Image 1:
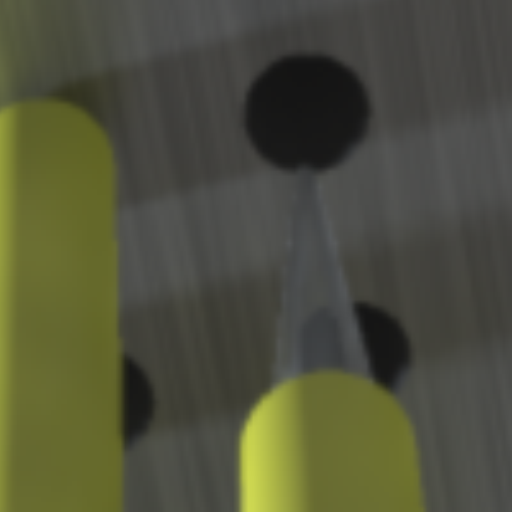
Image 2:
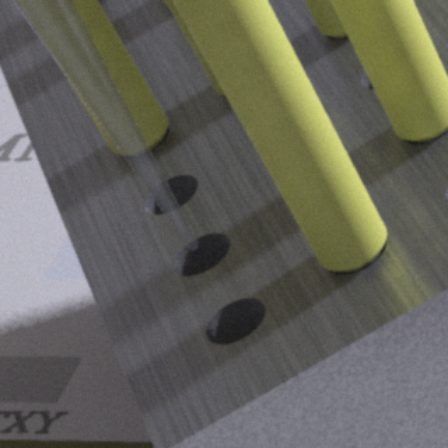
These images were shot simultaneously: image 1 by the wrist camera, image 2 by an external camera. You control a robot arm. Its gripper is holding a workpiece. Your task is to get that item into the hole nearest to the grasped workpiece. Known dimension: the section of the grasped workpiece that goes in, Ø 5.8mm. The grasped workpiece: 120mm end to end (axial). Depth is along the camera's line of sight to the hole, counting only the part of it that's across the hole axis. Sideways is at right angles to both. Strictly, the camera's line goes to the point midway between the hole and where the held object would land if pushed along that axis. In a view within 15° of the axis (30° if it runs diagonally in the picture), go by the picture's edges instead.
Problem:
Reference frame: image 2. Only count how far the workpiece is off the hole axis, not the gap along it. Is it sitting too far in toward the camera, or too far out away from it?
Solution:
Too far in toward the camera
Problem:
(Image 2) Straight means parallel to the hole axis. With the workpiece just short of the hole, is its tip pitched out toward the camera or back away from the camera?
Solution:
Back away from the camera
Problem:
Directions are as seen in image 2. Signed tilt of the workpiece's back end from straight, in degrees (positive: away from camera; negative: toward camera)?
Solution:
-4°
